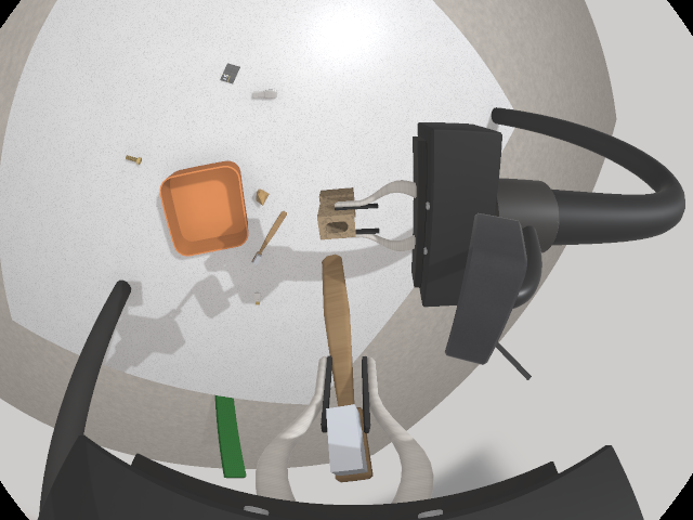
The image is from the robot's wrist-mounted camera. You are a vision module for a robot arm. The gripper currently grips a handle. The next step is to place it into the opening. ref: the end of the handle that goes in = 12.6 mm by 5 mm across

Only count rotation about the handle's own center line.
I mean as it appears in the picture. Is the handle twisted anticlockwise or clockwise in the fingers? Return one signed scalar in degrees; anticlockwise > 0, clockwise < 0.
13
